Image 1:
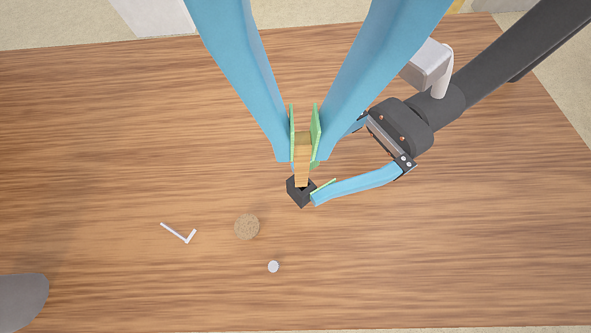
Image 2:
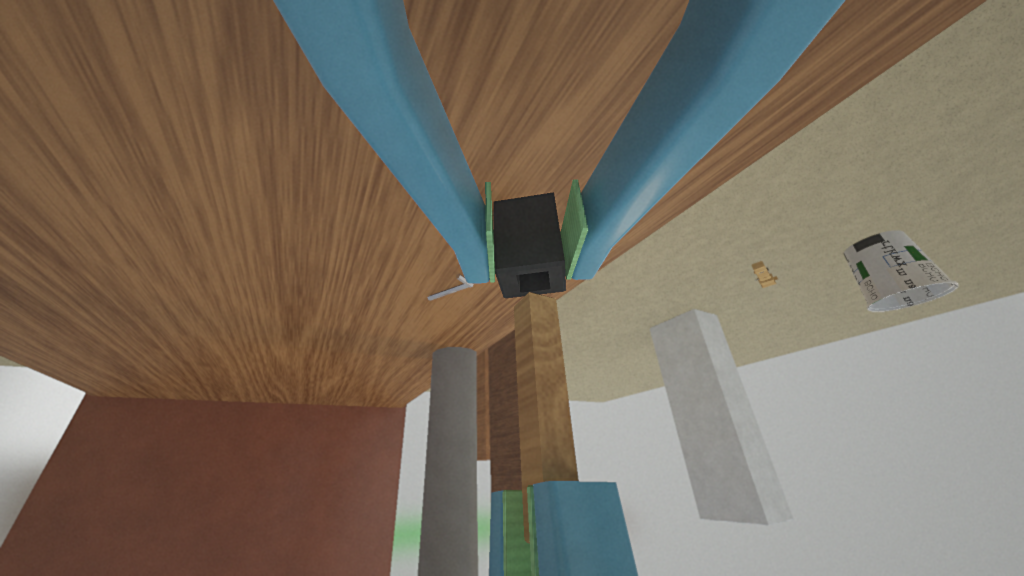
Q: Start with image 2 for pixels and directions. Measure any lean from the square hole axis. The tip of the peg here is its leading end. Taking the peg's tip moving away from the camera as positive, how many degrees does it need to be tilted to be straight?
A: 1.9°
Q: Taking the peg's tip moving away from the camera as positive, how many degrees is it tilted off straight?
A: -1.9°
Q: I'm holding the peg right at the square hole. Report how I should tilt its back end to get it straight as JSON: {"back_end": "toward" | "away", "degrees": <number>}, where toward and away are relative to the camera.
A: {"back_end": "toward", "degrees": 1.9}
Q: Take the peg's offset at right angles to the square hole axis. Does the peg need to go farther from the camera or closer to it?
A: Closer to the camera, by 2.3 mm.
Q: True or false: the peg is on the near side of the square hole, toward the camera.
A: False
